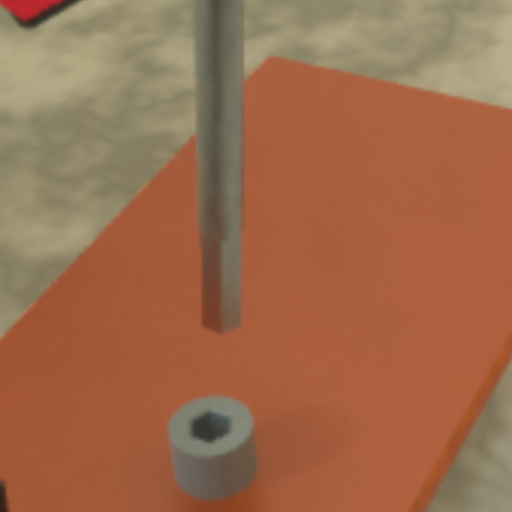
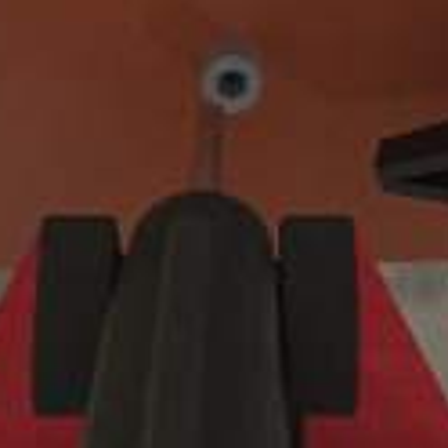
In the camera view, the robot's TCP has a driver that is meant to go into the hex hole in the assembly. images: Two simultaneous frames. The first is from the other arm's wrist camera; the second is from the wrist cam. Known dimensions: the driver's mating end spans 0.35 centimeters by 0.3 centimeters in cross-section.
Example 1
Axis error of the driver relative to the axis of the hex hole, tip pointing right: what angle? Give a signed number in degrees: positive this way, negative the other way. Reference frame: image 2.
0
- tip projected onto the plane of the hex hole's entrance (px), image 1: [232, 411]
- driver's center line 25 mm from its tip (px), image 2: [204, 204]
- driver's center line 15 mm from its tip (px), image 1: [220, 174]
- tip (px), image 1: [221, 321]

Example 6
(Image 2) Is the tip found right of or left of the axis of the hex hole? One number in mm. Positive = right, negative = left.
-2.3

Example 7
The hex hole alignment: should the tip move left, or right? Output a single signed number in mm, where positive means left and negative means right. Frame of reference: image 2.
-2.3
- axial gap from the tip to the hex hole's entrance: 10.0 mm
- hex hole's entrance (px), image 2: [231, 84]
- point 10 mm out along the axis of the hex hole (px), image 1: [198, 335]
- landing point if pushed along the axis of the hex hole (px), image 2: [212, 77]
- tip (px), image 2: [210, 114]

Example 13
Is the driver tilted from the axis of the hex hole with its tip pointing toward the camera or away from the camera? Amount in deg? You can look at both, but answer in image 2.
6 degrees away

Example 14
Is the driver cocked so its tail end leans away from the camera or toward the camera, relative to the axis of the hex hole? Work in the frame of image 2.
toward
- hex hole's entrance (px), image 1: [210, 425]
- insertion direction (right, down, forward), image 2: [0.00, -0.36, 0.93]
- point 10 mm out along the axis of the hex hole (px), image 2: [231, 121]

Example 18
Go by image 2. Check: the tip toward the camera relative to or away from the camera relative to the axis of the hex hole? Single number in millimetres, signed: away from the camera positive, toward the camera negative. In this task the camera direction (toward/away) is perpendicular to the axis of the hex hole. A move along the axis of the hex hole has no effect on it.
-0.8

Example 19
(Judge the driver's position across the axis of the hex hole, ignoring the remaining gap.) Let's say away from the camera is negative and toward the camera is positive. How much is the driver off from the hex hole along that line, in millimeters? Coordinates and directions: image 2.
+0.8 mm

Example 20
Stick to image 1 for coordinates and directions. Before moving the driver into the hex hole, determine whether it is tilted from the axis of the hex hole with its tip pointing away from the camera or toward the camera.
away
